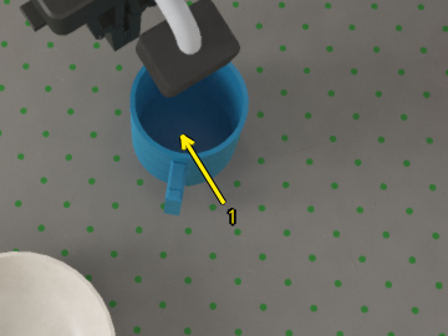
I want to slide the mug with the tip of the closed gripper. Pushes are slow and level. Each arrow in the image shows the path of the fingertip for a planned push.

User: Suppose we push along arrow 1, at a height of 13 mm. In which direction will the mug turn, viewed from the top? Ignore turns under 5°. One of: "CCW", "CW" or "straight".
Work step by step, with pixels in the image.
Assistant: The push goes from (223, 202) to (182, 136).
In the image, it goes mostly up.
The center of mass is at (184, 129). Projected to the push's height, it's at (183, 137).
The push's line passes through the center of mass.
Pushing up, through the center of mass, slides it with almost no turn.
Answer: straight
